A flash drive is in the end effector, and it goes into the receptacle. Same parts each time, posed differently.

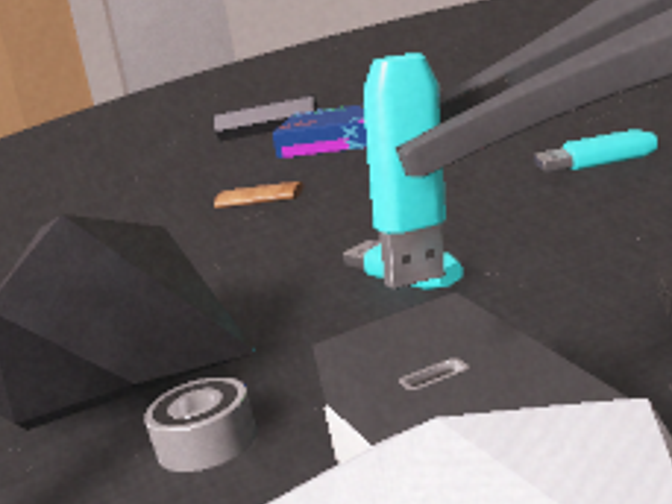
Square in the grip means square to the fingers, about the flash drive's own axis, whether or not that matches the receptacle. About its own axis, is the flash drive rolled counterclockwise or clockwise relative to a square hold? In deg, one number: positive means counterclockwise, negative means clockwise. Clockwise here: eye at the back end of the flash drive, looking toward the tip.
+2
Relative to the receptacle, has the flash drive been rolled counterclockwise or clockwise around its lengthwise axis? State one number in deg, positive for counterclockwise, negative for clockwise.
+1
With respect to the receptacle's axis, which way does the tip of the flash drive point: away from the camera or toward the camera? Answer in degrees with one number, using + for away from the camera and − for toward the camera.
-4
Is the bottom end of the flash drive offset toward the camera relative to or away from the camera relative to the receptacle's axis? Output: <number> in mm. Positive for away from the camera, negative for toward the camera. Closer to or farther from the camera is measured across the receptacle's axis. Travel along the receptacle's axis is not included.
-4

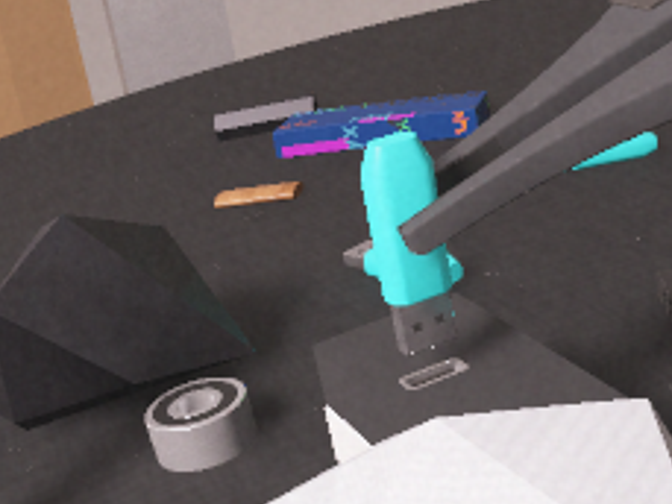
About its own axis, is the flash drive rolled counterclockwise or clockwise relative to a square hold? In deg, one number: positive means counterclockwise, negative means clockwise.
0
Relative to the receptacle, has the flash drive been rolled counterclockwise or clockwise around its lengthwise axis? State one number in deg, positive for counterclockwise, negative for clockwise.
0
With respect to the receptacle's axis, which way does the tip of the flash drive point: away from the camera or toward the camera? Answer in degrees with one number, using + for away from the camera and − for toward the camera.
0
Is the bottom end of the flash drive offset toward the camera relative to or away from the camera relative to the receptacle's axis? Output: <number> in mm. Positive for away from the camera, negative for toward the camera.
0

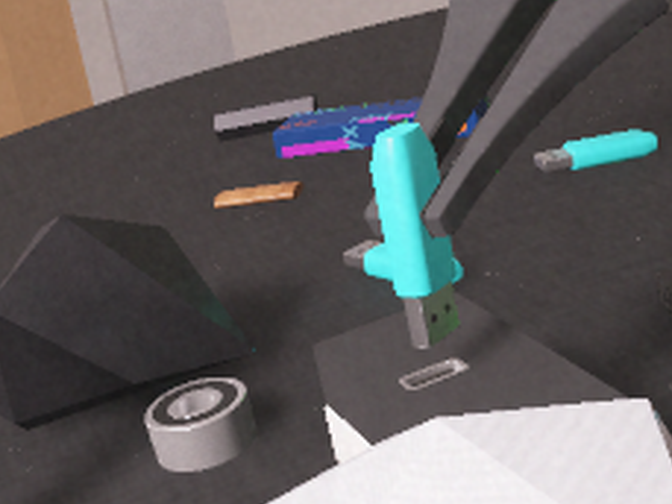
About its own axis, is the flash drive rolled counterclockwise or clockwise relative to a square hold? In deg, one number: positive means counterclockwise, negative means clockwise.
0
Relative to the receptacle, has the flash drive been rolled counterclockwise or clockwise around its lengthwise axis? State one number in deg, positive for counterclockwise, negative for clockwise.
+30
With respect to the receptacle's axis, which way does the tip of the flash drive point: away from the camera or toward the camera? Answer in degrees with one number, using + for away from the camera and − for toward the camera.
-2
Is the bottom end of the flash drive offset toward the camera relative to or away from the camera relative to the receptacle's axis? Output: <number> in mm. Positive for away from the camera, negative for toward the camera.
+1

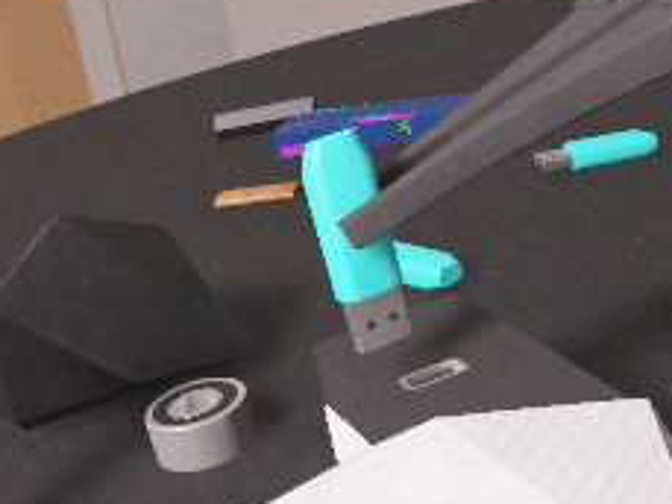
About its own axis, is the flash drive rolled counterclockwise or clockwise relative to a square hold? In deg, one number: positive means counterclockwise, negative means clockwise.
+5
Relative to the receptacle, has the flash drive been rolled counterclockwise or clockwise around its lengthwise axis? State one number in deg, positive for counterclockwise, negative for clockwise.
0
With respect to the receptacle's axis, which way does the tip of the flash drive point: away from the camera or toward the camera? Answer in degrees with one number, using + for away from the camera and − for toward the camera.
-7

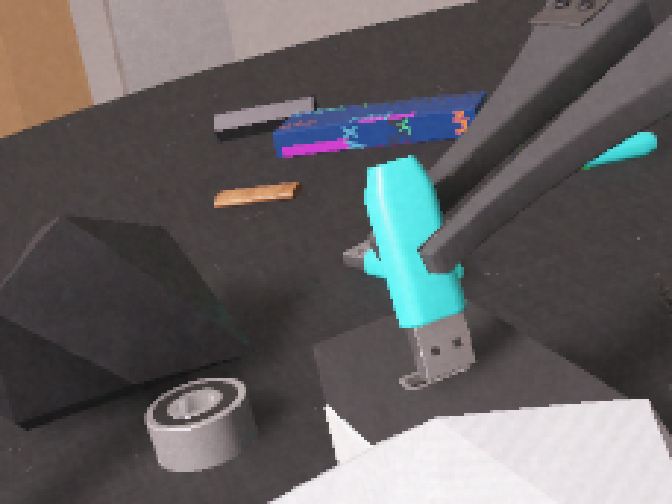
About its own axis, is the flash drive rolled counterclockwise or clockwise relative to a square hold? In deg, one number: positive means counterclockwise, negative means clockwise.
-13
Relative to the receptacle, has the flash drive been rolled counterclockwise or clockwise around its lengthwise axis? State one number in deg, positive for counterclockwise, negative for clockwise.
+4
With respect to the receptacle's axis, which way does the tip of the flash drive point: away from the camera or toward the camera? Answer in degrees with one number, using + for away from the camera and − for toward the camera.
-15
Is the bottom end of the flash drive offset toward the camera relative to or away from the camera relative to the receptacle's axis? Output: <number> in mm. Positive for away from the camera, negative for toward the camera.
-4

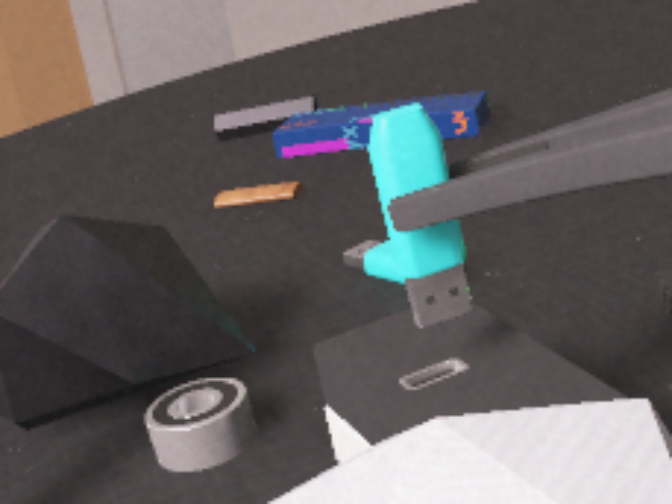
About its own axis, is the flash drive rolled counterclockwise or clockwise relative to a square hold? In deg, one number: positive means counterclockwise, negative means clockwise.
+30
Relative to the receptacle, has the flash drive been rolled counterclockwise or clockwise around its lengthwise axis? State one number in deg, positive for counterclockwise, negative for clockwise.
-8
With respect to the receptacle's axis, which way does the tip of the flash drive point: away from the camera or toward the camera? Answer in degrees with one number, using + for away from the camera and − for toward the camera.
-2
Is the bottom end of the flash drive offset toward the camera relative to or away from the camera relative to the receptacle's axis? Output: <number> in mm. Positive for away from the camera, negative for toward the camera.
+2

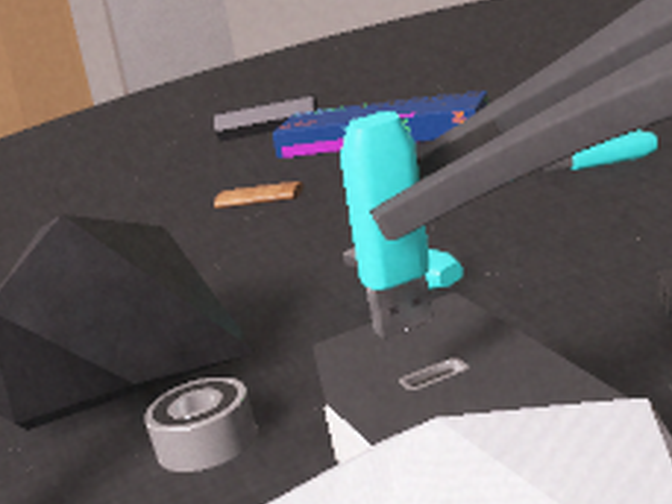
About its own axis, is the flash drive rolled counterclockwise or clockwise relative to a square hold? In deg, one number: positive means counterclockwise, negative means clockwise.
+15
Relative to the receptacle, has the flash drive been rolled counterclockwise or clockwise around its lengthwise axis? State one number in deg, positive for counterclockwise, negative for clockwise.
+1
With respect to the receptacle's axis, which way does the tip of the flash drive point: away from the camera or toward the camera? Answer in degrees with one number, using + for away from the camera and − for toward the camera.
+4
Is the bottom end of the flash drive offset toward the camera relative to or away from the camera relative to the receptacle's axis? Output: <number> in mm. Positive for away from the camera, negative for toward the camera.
-2

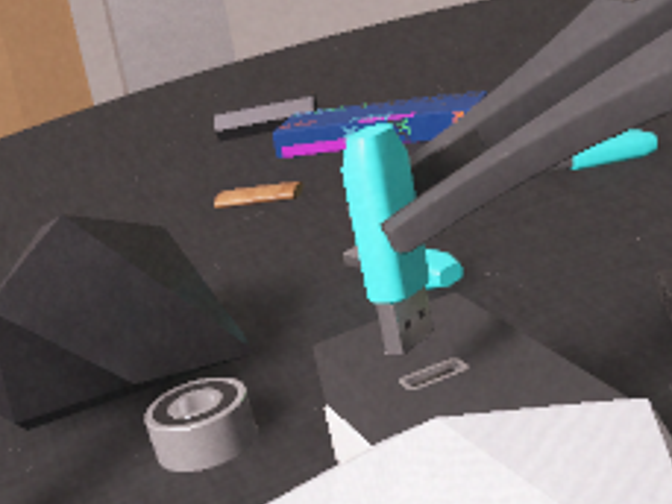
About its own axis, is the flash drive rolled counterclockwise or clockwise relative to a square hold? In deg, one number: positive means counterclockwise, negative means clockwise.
+31
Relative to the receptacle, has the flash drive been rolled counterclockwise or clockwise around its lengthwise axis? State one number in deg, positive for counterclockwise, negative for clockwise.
+31
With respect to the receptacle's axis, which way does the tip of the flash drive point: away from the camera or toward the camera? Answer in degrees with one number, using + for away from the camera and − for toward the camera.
-2
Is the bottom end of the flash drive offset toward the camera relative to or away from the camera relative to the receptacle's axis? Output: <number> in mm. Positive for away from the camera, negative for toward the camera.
-5
